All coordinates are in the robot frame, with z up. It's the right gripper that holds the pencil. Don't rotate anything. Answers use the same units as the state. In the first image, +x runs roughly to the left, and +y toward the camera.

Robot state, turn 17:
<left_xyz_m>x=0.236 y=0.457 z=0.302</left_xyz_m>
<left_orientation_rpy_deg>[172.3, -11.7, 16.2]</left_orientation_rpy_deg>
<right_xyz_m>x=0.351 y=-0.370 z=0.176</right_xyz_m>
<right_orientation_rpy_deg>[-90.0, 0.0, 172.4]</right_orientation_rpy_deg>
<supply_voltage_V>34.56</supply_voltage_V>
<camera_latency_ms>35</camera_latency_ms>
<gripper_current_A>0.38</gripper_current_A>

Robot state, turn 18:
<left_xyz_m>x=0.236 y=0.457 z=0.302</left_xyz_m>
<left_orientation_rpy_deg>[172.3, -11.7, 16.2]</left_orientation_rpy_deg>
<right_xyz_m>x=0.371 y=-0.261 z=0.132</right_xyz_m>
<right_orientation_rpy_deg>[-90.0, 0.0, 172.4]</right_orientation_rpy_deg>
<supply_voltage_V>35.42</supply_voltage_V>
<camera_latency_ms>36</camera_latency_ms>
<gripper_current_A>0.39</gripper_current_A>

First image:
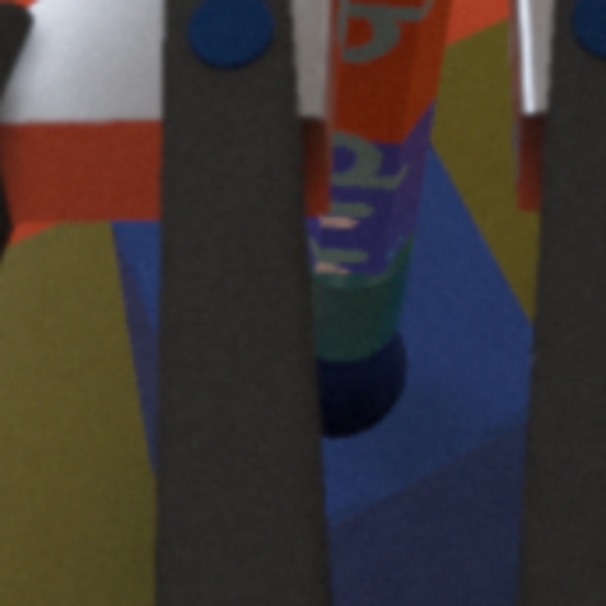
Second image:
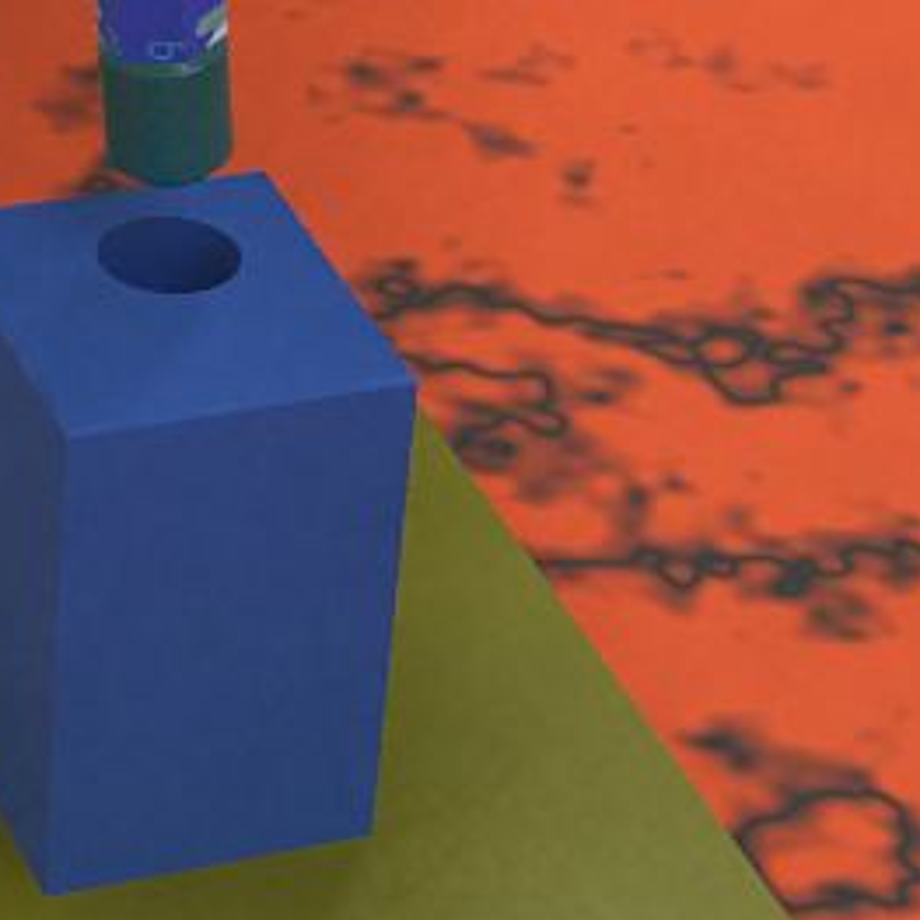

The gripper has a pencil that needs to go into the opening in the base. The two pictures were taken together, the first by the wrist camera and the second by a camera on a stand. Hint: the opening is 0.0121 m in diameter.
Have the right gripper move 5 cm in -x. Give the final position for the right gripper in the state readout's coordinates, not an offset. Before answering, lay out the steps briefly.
Now at x=0.371 y=-0.261 z=0.132
Move by x=-0.050 y=0.000 z=0.000
x: 0.371 - 0.050 = 0.321
y: -0.261 + 0.000 = -0.261
z: 0.132 + 0.000 = 0.132
Final answer: x=0.321 y=-0.261 z=0.132

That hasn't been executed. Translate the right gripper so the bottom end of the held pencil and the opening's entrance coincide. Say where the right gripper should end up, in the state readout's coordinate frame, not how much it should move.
x=0.371 y=-0.261 z=0.123

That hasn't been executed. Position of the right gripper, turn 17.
x=0.351 y=-0.370 z=0.176
